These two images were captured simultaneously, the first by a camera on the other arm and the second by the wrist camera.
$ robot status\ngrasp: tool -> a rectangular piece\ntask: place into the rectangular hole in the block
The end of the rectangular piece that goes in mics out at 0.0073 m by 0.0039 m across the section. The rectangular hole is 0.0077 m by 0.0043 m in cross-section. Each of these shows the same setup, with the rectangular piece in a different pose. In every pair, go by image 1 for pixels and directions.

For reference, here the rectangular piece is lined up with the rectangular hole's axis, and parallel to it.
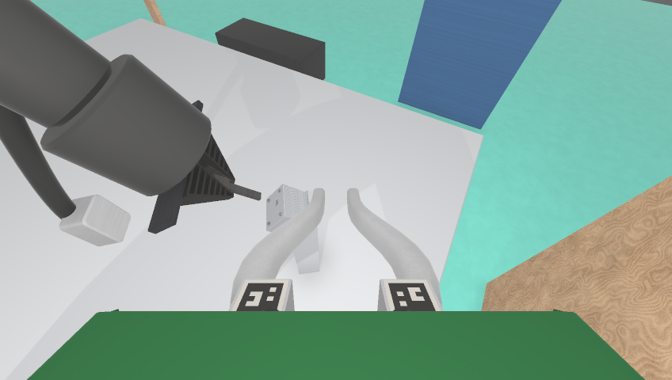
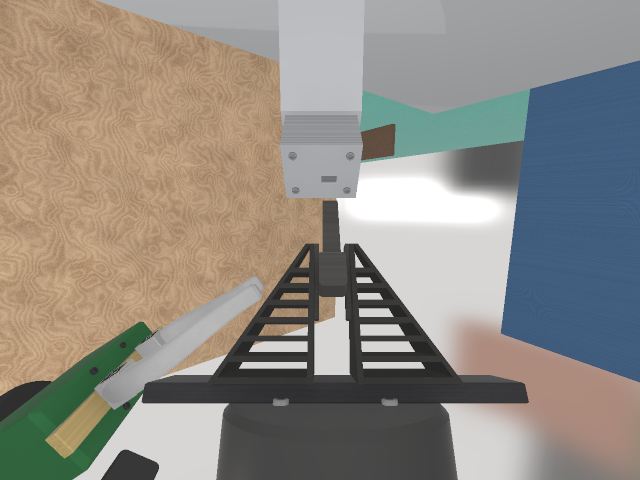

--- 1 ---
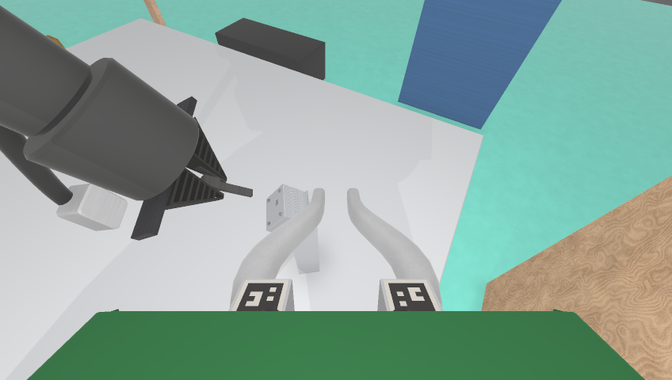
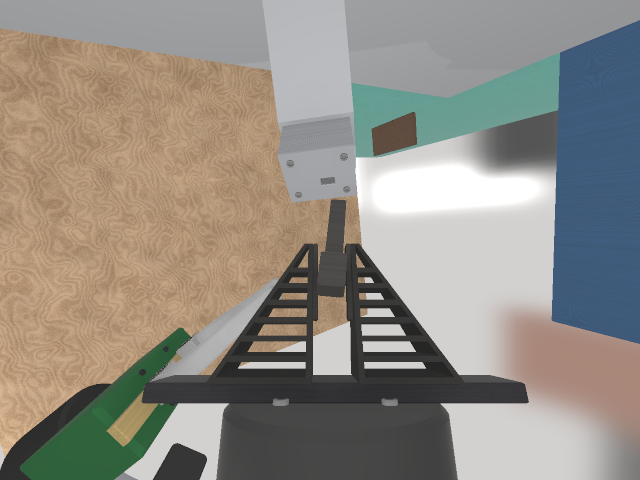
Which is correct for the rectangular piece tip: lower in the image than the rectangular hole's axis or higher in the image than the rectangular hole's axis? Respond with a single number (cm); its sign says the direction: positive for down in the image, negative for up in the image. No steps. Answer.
-0.07
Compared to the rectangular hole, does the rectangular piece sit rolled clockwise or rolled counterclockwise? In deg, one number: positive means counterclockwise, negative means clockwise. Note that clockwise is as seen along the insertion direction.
-8
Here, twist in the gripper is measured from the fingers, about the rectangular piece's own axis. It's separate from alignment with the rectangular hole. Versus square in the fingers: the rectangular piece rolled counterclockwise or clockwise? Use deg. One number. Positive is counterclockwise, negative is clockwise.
0
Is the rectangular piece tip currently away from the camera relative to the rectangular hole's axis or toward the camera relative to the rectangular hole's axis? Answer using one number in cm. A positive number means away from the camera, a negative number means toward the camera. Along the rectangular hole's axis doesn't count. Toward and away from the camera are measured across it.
0.74
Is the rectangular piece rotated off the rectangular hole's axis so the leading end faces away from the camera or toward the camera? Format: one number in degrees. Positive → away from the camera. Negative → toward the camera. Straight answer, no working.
4

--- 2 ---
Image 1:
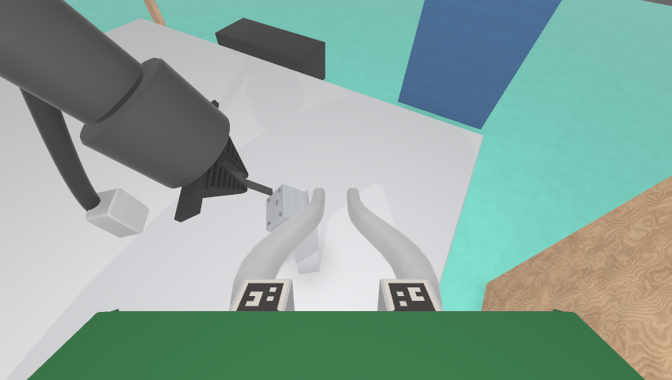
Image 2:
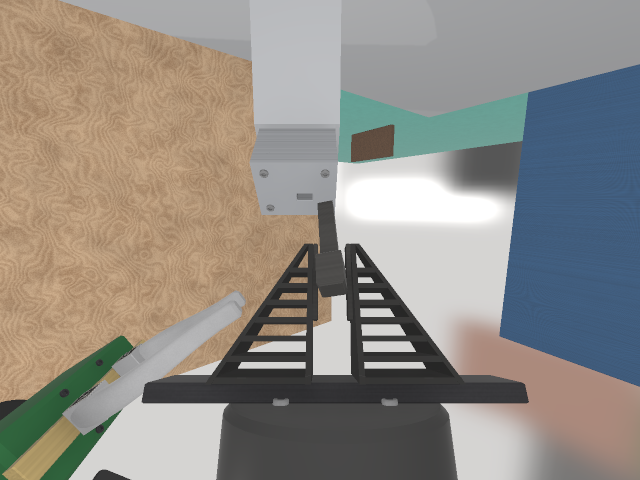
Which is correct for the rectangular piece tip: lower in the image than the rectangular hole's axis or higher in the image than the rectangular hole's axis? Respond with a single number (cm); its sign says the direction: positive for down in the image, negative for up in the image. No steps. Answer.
-0.78
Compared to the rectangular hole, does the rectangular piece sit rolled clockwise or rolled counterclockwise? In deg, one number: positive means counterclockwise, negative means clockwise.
12
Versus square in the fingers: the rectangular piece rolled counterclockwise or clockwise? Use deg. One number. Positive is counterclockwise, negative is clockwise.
12
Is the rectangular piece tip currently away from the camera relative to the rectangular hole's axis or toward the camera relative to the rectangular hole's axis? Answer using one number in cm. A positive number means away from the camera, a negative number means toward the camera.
0.66
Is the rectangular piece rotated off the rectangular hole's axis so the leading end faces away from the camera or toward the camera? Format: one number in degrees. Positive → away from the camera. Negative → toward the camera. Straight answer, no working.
-3
